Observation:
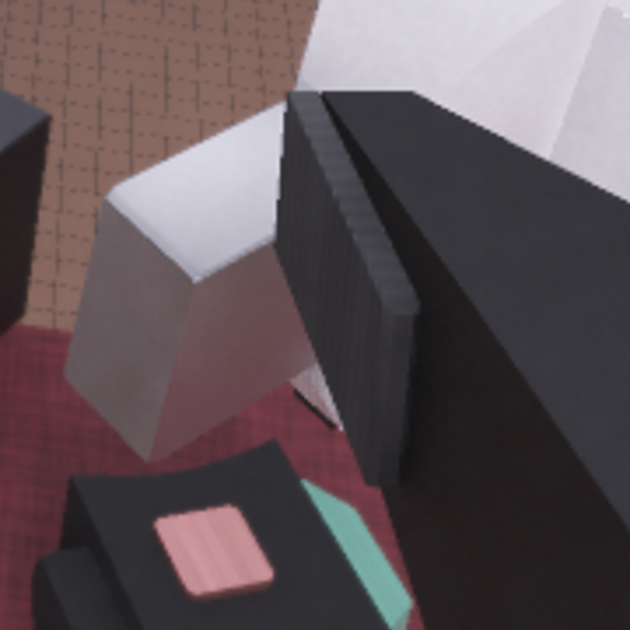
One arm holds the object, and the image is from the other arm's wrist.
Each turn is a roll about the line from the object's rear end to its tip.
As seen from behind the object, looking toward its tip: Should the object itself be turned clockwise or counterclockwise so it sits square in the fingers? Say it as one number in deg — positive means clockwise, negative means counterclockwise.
+5
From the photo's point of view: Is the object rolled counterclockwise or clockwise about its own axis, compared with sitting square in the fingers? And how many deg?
5° clockwise
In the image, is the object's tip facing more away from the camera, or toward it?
Toward
